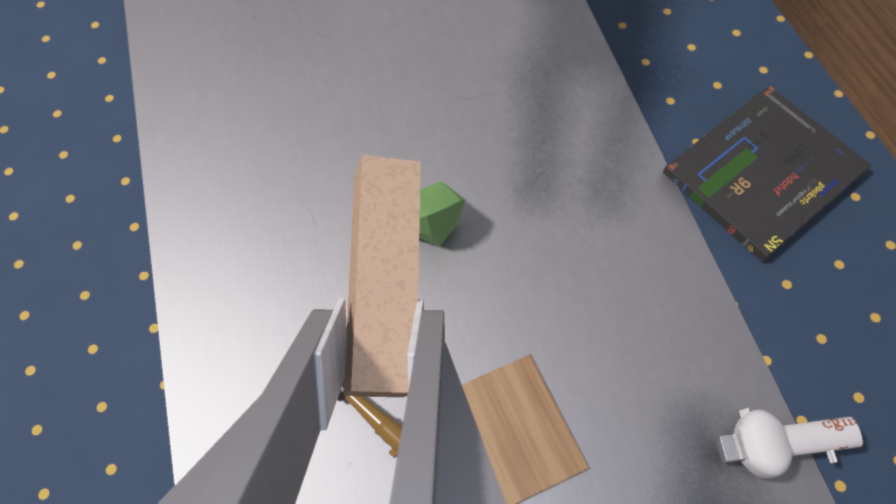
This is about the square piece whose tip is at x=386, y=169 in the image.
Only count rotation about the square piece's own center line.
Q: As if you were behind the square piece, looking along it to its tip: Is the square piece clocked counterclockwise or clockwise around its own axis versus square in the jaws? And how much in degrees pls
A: 17° clockwise
